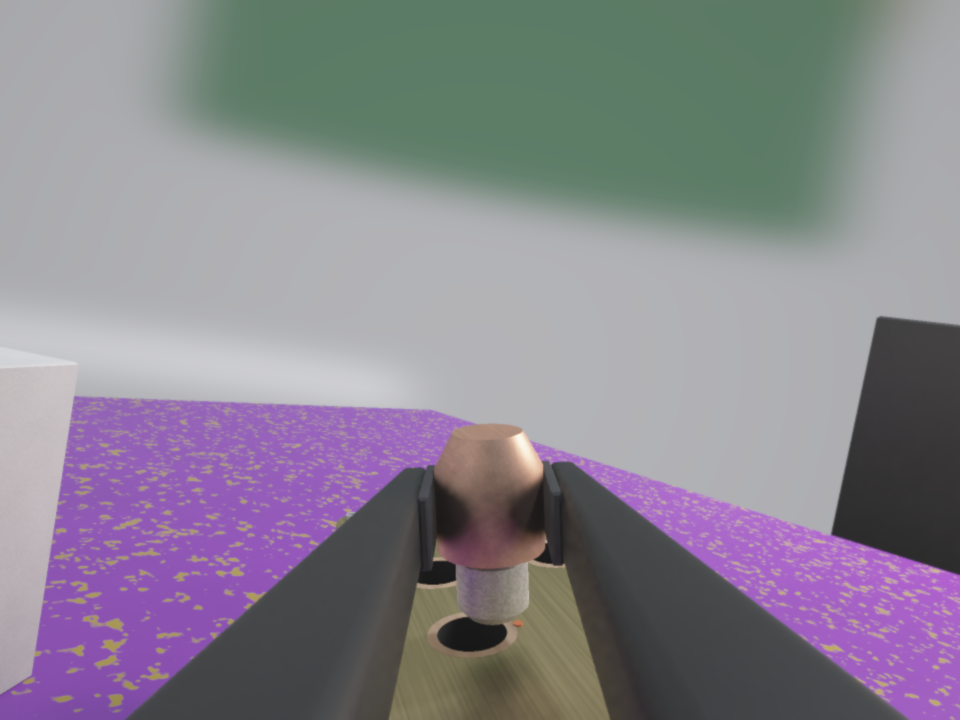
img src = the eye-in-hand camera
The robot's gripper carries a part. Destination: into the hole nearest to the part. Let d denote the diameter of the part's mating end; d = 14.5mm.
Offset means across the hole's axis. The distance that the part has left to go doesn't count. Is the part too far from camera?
No
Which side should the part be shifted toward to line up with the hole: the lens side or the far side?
the far side
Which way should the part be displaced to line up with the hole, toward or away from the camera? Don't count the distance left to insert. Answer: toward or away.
away
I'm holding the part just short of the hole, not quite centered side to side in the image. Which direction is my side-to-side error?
Rightward.
